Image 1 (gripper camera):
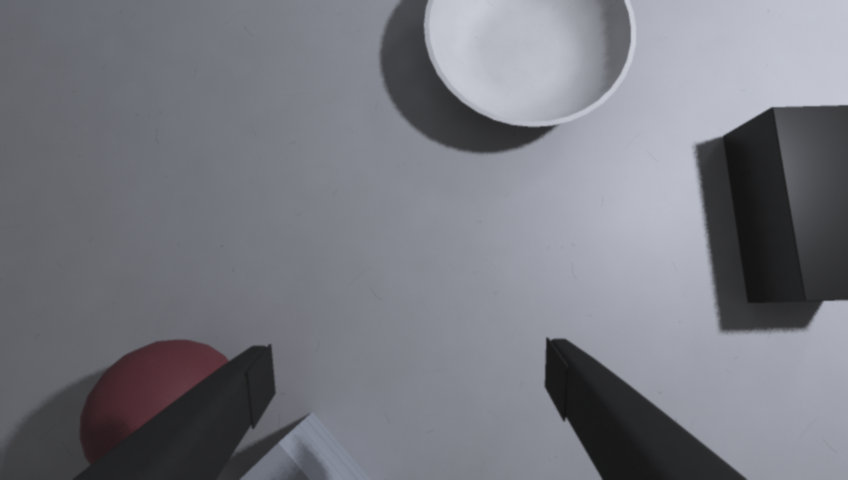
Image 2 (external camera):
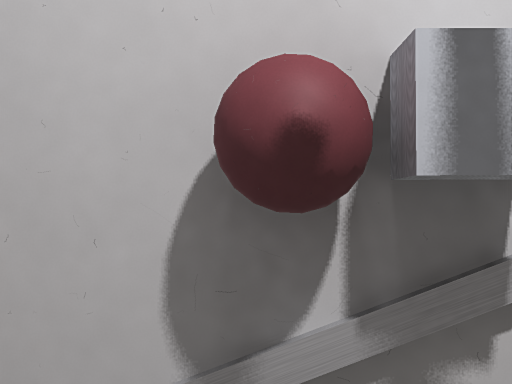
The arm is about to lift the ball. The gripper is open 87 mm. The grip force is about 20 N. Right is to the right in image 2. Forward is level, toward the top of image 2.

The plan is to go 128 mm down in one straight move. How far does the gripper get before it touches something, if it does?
About 122 mm
